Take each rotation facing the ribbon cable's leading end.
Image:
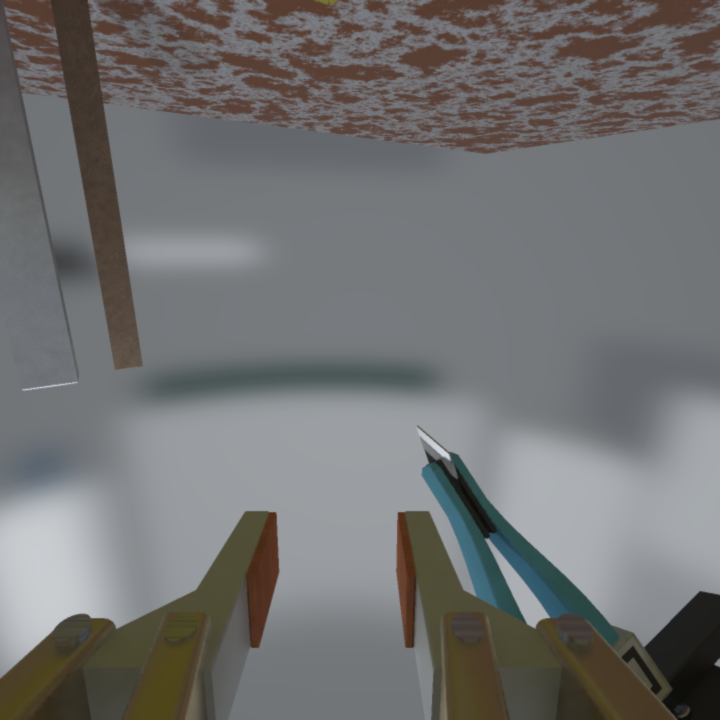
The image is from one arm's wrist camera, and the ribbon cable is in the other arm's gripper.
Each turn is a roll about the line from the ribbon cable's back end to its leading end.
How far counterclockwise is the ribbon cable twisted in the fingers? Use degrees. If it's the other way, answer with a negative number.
-4
